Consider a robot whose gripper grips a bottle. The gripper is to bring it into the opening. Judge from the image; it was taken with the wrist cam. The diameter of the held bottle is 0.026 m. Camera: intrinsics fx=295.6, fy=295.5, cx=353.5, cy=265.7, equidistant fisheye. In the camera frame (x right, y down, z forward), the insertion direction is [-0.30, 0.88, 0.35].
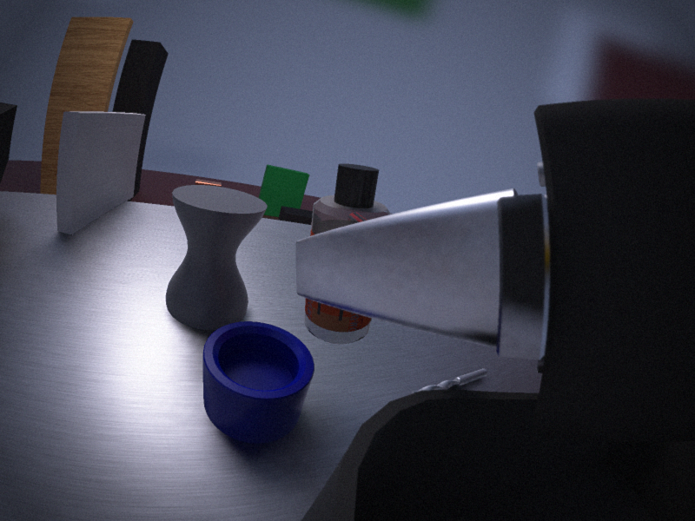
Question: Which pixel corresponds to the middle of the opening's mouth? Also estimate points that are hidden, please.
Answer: [259, 355]

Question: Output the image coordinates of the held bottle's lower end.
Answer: [336, 326]

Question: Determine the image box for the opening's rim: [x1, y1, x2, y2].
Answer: [218, 329, 300, 386]

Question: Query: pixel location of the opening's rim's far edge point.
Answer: [269, 331]

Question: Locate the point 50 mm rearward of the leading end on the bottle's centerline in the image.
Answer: [353, 202]

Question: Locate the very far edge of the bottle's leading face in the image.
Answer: [338, 310]

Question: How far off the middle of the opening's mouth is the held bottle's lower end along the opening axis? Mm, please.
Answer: 5 mm

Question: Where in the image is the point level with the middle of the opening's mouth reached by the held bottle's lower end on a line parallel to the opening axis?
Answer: [333, 336]

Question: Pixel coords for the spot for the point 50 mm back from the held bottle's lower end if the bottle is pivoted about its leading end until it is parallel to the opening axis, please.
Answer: [378, 205]

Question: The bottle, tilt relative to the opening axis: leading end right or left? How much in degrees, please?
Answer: right, 10°

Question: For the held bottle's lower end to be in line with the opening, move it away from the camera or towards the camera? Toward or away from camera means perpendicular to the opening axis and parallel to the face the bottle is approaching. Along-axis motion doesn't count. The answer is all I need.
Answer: towards

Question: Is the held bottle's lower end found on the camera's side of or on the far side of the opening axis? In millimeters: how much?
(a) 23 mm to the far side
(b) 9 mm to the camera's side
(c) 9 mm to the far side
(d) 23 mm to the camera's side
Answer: a

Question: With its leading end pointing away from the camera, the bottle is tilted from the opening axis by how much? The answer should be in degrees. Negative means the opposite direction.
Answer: 4

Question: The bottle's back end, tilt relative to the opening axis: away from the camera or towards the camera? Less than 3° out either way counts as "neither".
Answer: towards

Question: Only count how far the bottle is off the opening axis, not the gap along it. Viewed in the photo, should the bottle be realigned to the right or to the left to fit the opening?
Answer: Left

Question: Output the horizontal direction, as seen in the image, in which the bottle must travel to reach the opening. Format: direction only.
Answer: left
